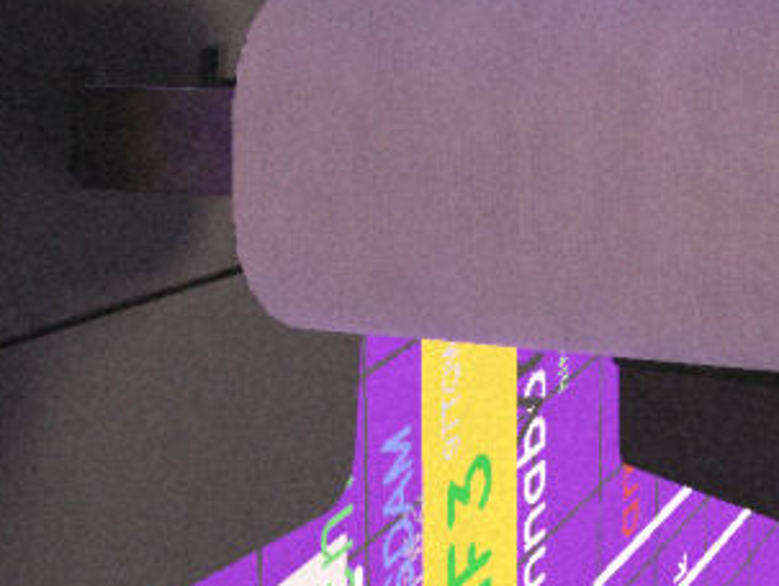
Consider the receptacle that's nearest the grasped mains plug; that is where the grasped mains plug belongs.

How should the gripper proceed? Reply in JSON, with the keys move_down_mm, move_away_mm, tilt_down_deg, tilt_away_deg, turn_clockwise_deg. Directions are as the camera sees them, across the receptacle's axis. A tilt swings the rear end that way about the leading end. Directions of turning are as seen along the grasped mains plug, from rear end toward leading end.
{"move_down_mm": -1.2, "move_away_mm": 0.7, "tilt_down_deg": 5, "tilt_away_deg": 6, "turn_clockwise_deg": -3}
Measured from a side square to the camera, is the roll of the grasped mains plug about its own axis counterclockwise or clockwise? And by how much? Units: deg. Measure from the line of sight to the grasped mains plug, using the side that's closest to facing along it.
5 deg counterclockwise
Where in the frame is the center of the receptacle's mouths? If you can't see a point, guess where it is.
(152, 110)
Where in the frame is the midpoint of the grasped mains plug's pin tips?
(155, 129)
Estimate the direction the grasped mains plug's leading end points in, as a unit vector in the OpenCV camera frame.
[-0.91, 0.00, 0.41]
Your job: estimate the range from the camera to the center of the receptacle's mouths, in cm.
14.0 cm
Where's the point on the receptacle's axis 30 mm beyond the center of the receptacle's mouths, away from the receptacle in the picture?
(566, 170)
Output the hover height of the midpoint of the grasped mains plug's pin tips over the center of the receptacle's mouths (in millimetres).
1.0
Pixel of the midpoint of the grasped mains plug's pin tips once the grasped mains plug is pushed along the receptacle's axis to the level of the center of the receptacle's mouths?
(142, 127)
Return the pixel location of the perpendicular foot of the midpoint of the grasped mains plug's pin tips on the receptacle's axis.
(165, 112)
